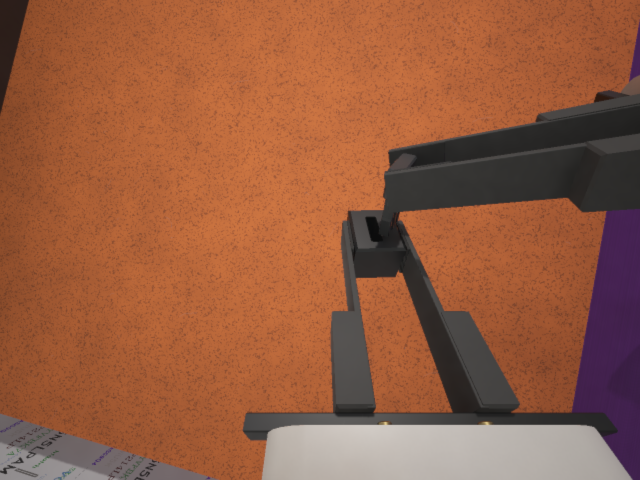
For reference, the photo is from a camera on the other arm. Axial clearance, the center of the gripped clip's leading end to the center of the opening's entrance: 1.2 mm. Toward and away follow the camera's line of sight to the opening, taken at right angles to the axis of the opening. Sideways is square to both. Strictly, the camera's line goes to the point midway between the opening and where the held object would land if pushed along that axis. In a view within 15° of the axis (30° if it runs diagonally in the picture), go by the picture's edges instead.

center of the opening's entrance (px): (373, 228)
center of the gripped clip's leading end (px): (388, 227)
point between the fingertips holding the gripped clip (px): (388, 179)
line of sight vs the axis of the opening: 47.9°
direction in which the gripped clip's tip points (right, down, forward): [0.01, 0.76, 0.65]
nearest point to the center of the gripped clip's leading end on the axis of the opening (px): (373, 227)
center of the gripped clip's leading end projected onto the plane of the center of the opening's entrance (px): (388, 228)
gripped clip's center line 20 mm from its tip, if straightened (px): (395, 203)
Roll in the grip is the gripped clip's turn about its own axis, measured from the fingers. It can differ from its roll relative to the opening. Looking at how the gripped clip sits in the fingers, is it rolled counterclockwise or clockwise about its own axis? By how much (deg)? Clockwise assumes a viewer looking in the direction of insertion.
15.2° clockwise
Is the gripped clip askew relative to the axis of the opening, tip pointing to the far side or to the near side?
near side
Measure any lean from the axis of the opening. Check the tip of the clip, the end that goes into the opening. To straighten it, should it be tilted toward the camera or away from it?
Away from it
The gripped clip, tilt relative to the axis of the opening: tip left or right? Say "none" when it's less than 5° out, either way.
none
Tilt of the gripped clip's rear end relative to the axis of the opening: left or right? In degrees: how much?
2.7° left
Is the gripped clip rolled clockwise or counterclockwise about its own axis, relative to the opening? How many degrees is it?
33.4° clockwise
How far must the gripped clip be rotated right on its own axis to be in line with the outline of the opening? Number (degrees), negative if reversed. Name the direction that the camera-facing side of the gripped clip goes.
33.4
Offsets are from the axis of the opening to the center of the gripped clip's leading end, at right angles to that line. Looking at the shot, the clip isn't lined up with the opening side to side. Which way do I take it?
Left
